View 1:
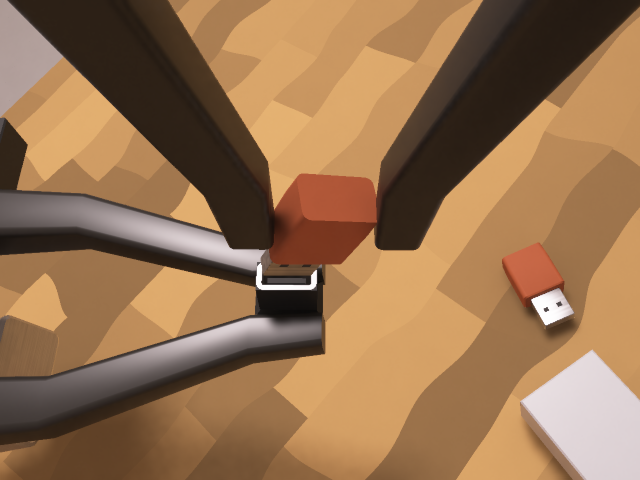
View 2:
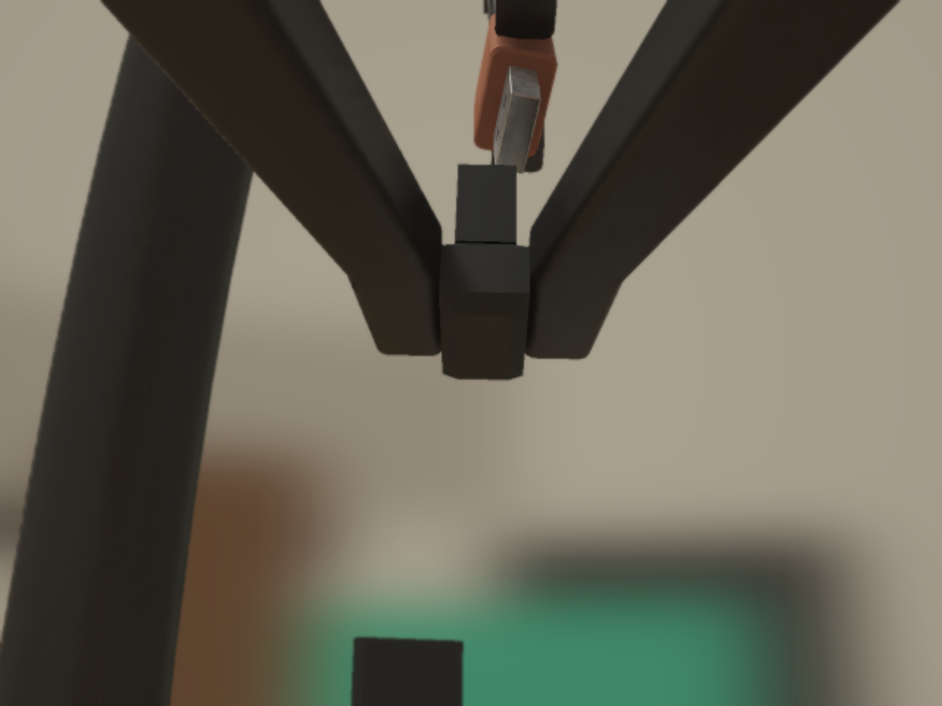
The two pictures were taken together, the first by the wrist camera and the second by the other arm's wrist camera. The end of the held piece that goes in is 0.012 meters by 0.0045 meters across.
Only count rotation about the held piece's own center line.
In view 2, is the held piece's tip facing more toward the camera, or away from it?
Toward
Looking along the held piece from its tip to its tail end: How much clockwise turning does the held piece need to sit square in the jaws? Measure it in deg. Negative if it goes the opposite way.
-10.3
